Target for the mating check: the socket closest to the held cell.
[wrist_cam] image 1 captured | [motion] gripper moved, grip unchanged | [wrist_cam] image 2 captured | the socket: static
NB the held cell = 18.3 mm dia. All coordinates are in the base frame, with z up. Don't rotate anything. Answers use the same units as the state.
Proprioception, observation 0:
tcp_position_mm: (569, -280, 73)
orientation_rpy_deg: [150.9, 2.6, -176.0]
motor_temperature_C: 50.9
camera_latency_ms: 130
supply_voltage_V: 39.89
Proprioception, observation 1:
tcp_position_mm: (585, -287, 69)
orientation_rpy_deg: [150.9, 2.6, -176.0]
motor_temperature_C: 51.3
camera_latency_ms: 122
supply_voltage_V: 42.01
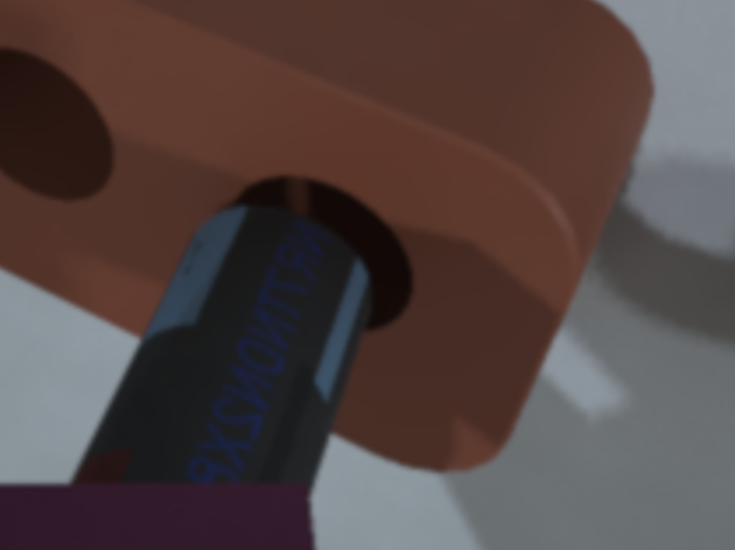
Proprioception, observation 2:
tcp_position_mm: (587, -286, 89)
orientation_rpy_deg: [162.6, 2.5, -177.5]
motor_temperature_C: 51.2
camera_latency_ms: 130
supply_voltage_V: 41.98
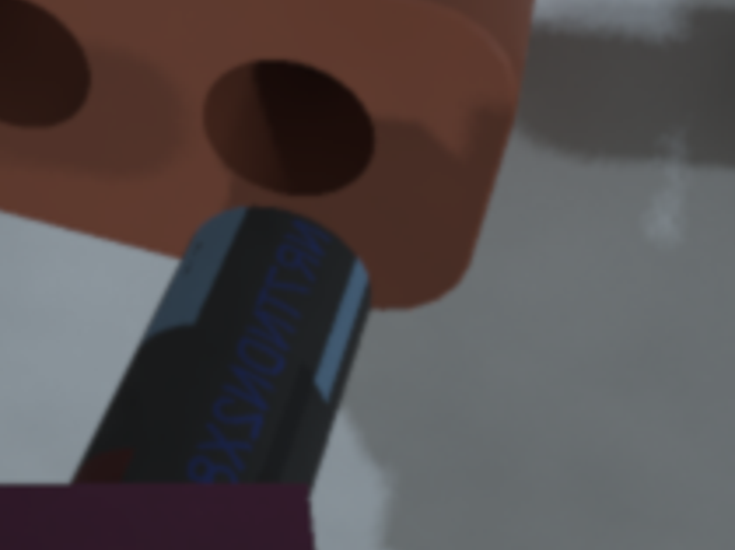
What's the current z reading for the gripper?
89 mm
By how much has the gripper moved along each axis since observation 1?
(2, 1, 20)
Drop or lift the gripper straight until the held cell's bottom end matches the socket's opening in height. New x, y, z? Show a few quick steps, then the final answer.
Now at (587, -286, 89)
Move by (0, 0, -22)
x: 587 + 0 = 587
y: -286 + 0 = -286
z: 89 - 22 = 67
Final answer: (587, -286, 67)
